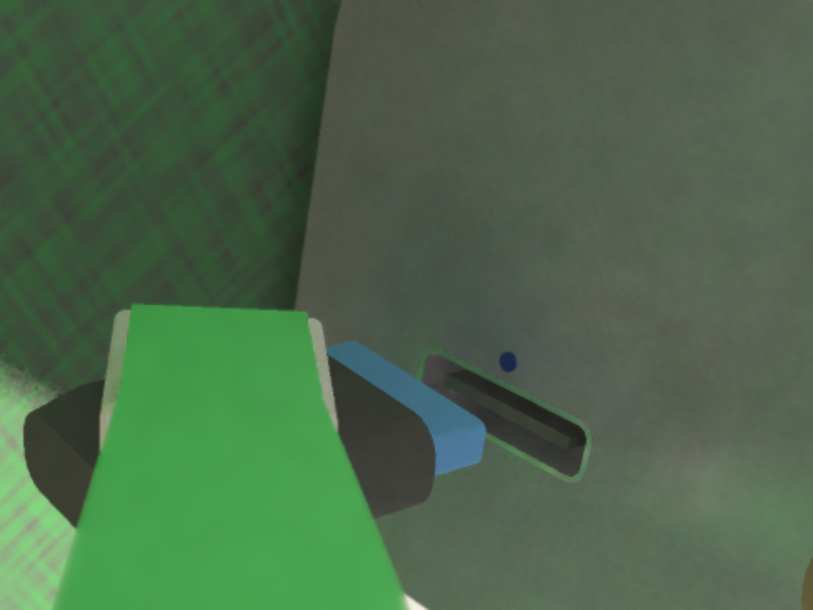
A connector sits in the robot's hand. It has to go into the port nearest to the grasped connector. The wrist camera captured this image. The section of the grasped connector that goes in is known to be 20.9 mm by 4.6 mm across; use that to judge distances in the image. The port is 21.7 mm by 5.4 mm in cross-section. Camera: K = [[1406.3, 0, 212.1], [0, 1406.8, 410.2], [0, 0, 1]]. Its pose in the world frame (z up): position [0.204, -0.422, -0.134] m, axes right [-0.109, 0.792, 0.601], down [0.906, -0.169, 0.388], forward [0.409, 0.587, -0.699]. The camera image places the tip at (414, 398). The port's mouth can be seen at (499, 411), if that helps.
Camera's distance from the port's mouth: 14.5 cm
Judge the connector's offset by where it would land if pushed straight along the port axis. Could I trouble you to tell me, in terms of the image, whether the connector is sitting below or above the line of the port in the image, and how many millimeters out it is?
Above, 3 mm
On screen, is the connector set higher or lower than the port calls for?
higher
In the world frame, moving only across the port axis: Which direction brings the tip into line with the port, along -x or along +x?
+x
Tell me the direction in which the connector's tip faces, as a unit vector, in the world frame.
[-0.09, 0.99, 0.08]
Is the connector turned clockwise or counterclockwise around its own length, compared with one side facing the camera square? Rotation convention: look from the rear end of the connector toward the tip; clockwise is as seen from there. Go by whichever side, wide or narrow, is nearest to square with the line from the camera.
Clockwise
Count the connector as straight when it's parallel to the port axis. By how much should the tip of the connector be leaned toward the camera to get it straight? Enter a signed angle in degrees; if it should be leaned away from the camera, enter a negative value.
-7°
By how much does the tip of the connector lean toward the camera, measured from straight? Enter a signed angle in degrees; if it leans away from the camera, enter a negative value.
7°
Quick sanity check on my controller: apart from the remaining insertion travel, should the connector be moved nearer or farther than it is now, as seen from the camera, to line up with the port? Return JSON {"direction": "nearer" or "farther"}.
{"direction": "nearer"}
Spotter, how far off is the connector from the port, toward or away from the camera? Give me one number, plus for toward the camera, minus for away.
-3 mm
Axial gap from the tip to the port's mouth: 8 mm
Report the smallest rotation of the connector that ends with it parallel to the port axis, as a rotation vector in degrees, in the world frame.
[-4, 0, -5]
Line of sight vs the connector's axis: 53°
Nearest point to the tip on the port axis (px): (444, 425)
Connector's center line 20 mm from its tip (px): (247, 445)
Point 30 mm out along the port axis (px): (270, 469)
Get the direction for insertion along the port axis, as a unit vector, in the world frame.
[0.00, 1.00, 0.00]
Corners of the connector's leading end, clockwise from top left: (352, 336), (488, 423), (482, 465), (348, 376)
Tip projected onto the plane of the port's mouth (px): (468, 385)
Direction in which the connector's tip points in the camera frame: [0.84, -0.22, 0.49]
